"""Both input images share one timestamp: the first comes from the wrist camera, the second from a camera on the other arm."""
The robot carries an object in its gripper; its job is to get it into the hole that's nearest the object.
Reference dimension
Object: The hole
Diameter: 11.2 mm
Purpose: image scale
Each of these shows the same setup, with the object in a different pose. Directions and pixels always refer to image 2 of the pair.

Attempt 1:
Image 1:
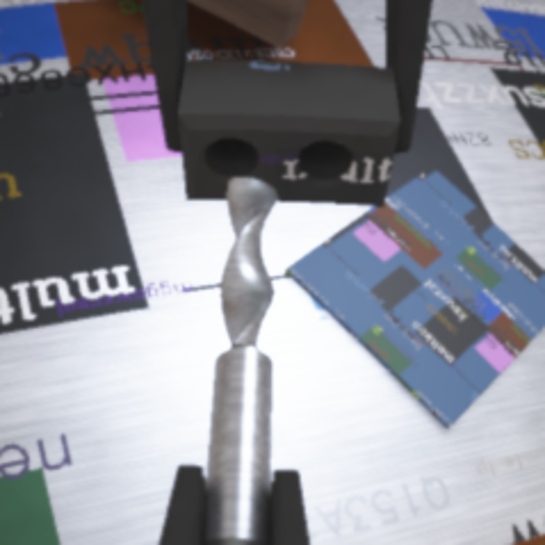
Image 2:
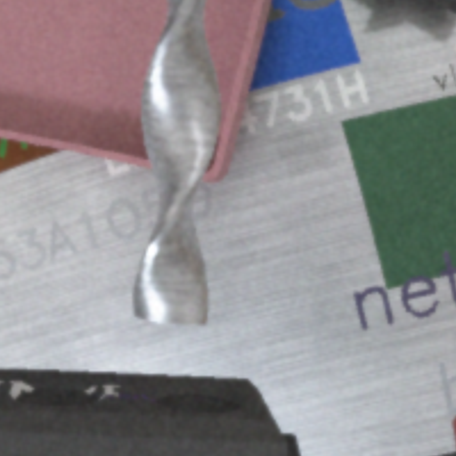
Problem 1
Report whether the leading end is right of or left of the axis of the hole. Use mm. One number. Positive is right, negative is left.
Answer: -4.4
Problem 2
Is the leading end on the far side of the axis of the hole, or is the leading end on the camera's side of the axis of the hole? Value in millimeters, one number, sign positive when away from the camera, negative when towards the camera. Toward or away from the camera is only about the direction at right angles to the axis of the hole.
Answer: -3.9
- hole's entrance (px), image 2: (198, 397)
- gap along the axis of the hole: 10.9 mm

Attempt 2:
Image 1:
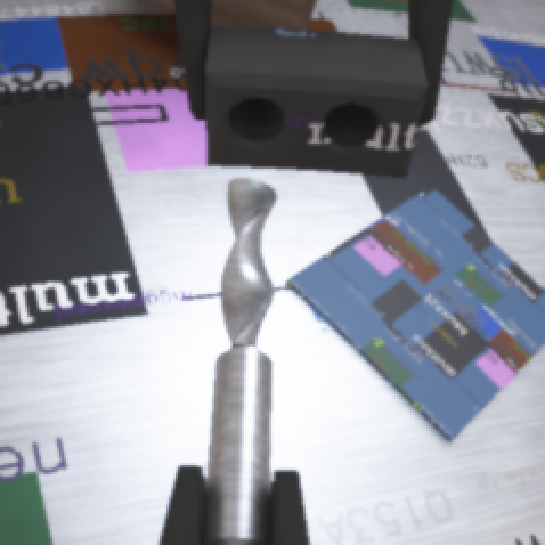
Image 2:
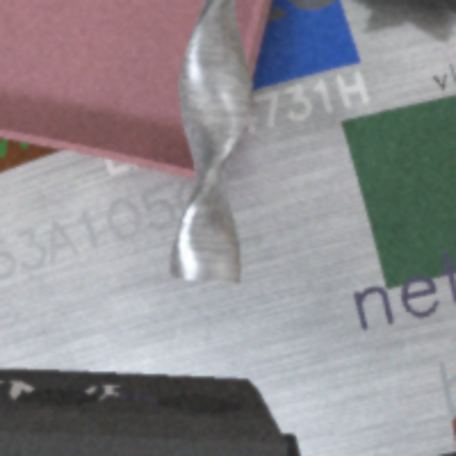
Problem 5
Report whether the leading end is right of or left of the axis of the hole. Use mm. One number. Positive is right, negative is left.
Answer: -0.2
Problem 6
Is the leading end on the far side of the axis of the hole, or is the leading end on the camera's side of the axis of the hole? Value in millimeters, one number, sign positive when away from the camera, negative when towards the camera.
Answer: 3.9
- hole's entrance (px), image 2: (198, 397)
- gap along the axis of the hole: 15.3 mm

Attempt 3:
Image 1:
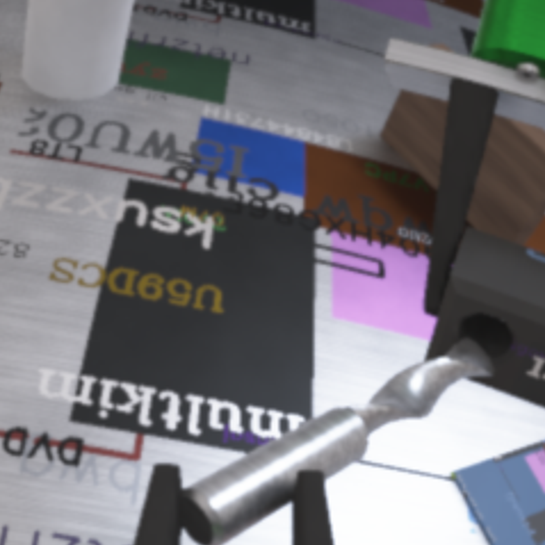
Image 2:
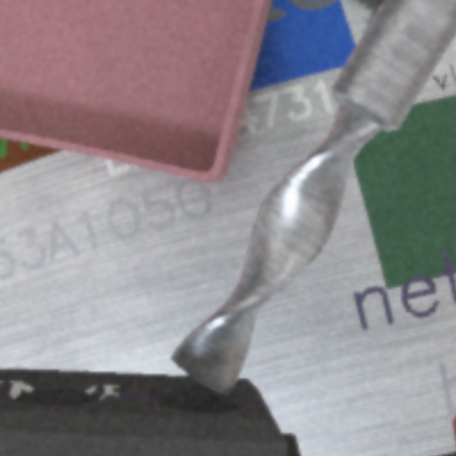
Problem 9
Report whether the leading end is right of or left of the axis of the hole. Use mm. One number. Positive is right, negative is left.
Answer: -0.1
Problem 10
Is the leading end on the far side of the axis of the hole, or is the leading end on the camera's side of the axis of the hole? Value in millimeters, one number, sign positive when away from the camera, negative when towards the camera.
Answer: 2.8
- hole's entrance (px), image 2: (198, 397)
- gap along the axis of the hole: 2.3 mm
